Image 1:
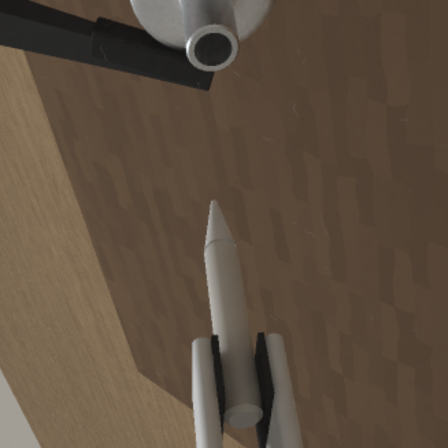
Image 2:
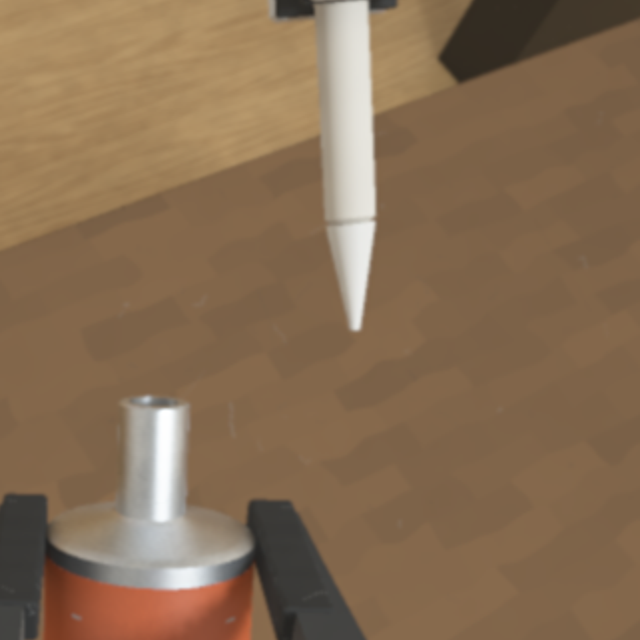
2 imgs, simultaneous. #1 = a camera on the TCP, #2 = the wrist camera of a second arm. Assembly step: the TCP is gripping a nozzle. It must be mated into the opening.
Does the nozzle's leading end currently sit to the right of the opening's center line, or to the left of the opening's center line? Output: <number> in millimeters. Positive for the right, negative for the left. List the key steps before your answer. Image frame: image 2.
Tip at (354, 329), opening at (154, 401)
Gap along the axis ≈ 11.5 mm
Pushed straight in, it lands at (349, 398)
Its miss has a component of 194.1 px to the right
Scale that way ≈ 6.23 px/mm
Offset = 194.1 / 6.23 = 31.2 mm
Answer: 31.2
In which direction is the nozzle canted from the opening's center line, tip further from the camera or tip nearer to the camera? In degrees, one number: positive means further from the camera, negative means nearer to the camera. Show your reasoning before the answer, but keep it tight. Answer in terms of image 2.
If it were straight, the nozzle would be seen about 85° from end-on
It's seen about 81° from end-on
Its back end leans 85 - 81 = 4° nearer to the camera, so its tip points further from the camera
Answer: 4
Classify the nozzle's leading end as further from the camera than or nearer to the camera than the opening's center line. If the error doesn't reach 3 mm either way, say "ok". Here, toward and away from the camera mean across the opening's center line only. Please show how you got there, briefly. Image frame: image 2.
Image 2: tip at (354, 329), opening at (154, 401)
Image 1: tip at (214, 202), opening at (213, 49)
Let g be the gap along the axis, d the offset away from image 2's camera, and s the offset to the right in image 2
s ≈ 31.2 mm
In image 2 it looks 13.0 mm out along the axis: 0.99 g + 0.17 d - 0.02 s = 13.0
In image 1 it looks -4.8 mm across the axis (right is positive): 0.86 d - 0.52 s = -4.8
Solving: g = 11.5 mm, d = 13.3 mm
Answer: Further
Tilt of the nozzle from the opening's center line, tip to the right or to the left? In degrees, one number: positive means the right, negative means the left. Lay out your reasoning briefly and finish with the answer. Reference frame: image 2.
Tip at (354, 329)
30 mm back along its center line: (346, 139)
If it were straight, that would be at (370, 138)
The difference has a component of 24.8 px to the left
At about 6.6 px/mm, that's 24.8 / 6.6 = 3.8 mm
Its back end leans asin(3.8 / 30) = 7° that way, so its tip points to the right
Answer: 7
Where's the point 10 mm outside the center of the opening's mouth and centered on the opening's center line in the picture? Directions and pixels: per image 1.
(217, 81)
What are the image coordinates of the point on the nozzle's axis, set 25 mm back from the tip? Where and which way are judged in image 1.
(224, 275)
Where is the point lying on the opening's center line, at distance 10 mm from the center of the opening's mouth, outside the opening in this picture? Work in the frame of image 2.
(156, 339)
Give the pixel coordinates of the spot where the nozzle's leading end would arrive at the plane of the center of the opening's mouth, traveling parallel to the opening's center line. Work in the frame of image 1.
(209, 167)
